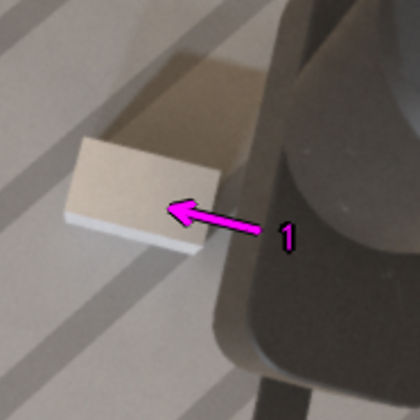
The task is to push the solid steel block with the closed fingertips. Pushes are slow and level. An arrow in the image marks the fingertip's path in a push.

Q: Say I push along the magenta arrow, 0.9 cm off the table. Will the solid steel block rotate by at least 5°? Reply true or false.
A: false
